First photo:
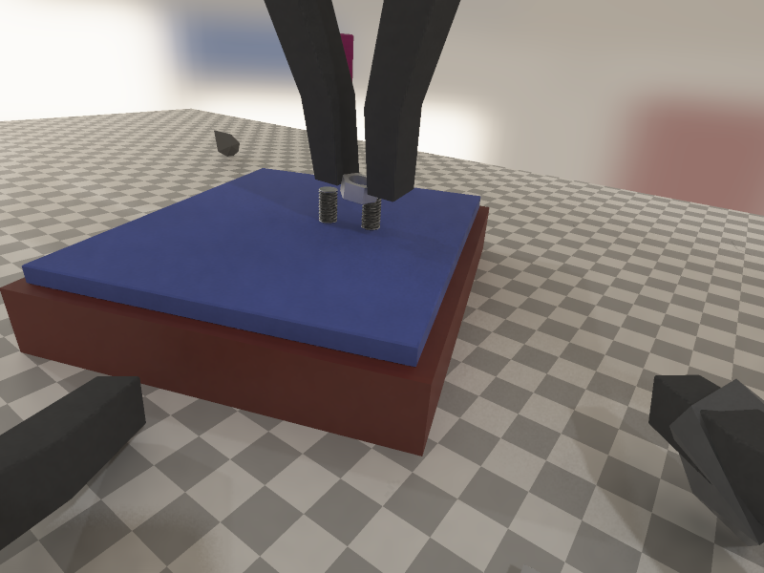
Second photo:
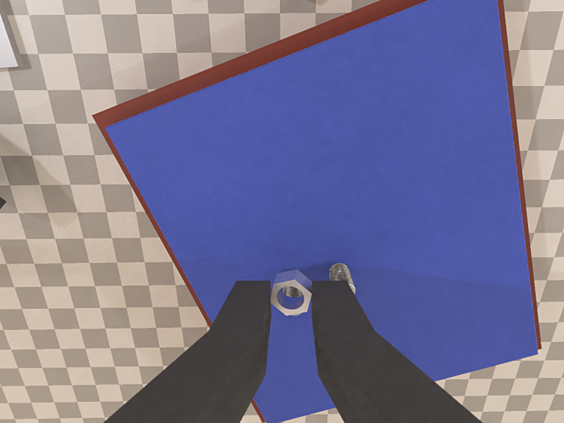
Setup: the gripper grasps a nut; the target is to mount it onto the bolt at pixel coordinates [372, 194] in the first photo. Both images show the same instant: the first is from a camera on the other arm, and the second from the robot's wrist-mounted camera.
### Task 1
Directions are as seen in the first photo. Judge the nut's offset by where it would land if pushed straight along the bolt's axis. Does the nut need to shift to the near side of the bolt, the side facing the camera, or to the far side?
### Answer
far

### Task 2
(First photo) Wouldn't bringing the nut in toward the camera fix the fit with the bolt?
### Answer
No

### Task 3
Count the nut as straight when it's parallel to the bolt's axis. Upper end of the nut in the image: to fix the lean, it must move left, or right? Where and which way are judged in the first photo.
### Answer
left

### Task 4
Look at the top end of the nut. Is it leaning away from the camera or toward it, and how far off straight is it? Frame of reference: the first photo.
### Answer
Toward the camera, 6 degrees

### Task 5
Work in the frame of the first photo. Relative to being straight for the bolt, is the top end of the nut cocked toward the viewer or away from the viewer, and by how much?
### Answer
Toward the viewer, 6°

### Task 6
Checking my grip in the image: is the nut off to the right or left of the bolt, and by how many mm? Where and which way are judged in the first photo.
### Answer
Left, 4.1 mm

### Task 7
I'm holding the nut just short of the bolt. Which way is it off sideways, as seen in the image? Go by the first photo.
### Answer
Left.

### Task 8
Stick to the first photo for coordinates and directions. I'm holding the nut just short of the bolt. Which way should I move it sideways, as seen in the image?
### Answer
Right.
